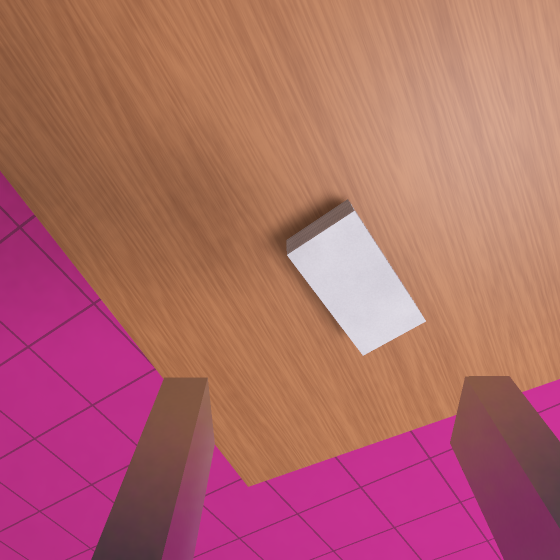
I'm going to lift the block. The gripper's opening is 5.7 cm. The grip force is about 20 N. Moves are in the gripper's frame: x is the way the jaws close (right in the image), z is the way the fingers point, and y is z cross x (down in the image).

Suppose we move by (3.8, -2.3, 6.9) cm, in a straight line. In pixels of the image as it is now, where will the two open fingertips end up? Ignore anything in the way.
(342, 223) and (502, 222)

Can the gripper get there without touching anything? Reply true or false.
true

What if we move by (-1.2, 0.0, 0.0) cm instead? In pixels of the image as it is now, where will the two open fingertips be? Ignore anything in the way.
(160, 413) and (406, 412)
